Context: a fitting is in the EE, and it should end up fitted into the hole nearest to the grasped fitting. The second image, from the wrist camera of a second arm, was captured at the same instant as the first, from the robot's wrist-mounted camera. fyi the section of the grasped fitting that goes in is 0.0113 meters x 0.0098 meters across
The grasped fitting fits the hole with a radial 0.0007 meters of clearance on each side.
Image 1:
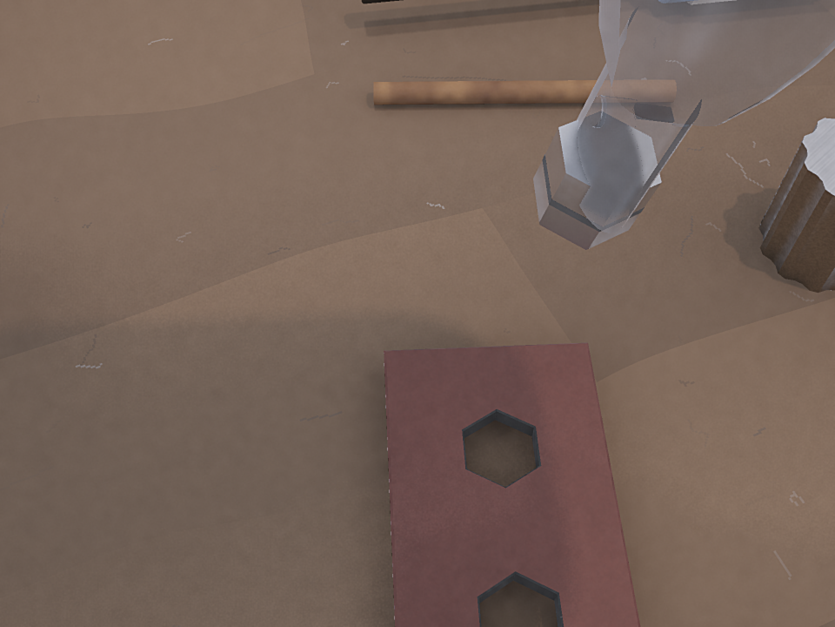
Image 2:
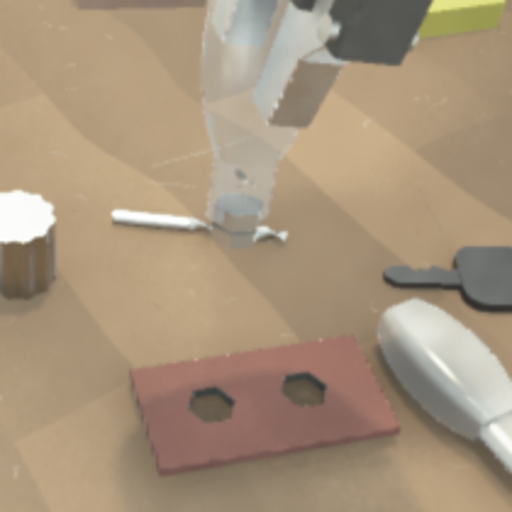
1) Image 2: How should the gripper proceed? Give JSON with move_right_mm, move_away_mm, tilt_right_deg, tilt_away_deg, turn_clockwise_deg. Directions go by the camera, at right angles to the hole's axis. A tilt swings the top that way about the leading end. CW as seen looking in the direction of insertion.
{"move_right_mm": 1.2, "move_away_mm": -2.7, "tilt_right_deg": 1, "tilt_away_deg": -11, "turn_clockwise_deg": 0}
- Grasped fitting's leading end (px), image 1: (578, 207)
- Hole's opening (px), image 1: (501, 447)
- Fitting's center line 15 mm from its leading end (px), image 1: (636, 110)
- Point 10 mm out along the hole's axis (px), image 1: (507, 417)
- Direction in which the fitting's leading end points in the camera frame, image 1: [-0.20, 0.50, 0.84]
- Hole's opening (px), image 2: (211, 404)
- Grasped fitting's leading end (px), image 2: (234, 237)
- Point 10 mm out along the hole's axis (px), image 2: (215, 381)
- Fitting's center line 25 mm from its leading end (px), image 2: (249, 134)
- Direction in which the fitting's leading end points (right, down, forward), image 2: [-0.05, 0.77, 0.64]
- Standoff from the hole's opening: 57.4 mm
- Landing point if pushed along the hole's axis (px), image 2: (208, 396)
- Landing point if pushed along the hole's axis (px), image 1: (520, 446)
